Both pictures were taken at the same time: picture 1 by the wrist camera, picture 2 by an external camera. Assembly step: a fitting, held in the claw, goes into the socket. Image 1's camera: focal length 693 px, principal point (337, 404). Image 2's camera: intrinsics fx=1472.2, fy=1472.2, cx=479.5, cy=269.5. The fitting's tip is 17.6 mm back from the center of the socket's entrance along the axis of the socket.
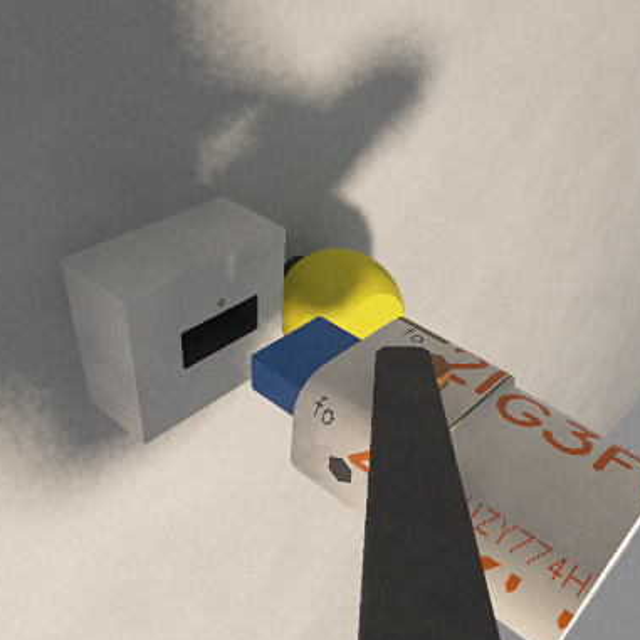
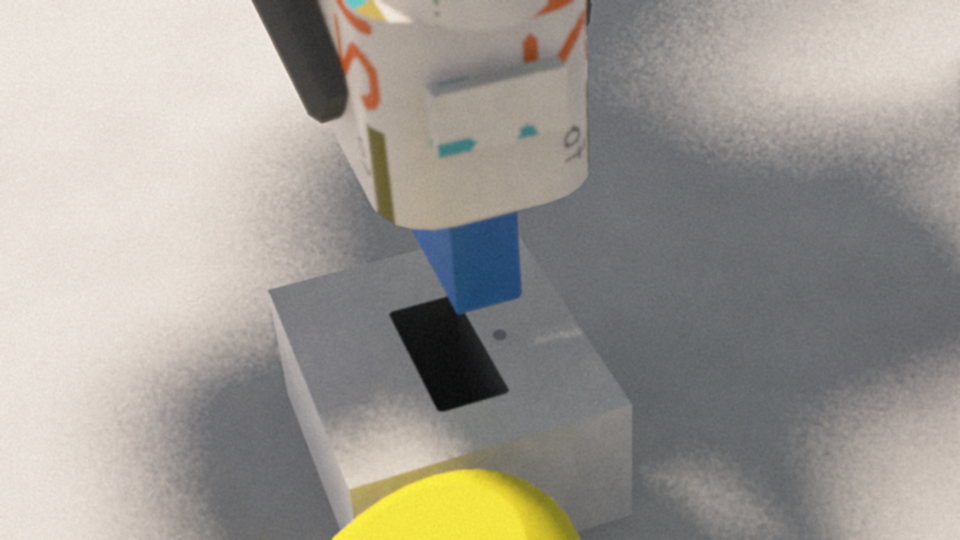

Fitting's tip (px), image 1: (285, 350)
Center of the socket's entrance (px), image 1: (221, 331)
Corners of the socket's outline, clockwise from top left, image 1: (180, 333), (258, 293), (257, 328), (183, 370)
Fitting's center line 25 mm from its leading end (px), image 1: (370, 403)
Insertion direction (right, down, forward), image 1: [-0.76, -0.49, 0.44]
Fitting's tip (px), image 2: (462, 261)
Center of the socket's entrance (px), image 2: (446, 350)
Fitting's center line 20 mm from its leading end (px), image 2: (451, 135)
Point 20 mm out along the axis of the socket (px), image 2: (435, 238)
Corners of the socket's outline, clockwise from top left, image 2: (387, 312), (454, 294), (510, 392), (438, 413)
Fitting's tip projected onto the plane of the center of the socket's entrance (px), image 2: (471, 359)
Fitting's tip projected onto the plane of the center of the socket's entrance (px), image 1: (231, 316)
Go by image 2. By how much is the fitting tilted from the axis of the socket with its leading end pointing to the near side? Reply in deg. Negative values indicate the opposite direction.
0.0
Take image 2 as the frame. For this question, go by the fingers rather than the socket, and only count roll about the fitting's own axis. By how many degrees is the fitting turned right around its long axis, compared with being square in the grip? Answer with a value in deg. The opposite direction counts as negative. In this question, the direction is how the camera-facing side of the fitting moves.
-7.4
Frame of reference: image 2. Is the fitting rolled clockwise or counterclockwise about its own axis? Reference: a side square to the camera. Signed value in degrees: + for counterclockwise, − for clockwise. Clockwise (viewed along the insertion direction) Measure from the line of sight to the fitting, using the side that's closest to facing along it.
+15.7
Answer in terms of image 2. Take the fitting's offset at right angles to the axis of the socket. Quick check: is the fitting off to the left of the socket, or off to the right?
It's off to the right.
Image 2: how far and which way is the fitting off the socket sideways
3.4 mm right
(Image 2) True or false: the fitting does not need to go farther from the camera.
False
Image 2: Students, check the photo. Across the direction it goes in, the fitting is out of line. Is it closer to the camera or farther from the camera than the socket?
Closer
